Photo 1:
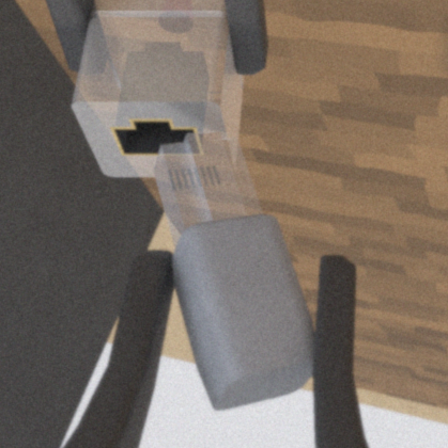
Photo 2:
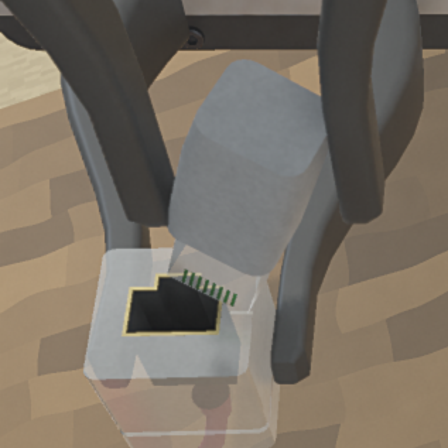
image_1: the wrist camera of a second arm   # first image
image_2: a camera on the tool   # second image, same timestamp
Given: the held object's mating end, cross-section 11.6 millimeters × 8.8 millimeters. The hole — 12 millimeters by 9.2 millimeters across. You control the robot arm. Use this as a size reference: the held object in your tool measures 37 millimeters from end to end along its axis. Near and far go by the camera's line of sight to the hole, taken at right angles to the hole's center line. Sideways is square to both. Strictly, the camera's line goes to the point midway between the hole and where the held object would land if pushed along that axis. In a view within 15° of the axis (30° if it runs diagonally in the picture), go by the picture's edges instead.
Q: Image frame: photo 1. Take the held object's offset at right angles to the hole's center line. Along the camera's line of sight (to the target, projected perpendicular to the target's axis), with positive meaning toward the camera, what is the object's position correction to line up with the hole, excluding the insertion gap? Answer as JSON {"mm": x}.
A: {"mm": -4.3}

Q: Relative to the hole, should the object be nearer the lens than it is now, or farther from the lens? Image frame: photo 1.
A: Farther

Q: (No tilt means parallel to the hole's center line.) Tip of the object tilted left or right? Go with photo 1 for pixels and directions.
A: Left

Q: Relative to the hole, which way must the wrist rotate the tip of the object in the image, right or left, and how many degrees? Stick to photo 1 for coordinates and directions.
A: Right, 20 degrees

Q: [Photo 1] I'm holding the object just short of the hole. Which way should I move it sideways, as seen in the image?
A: Left.

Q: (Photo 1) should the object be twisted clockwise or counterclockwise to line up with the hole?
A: counterclockwise

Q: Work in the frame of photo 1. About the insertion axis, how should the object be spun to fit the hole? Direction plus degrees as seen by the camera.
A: CCW 21°

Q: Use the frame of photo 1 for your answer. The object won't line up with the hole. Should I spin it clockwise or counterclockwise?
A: Spin it 21° counterclockwise.
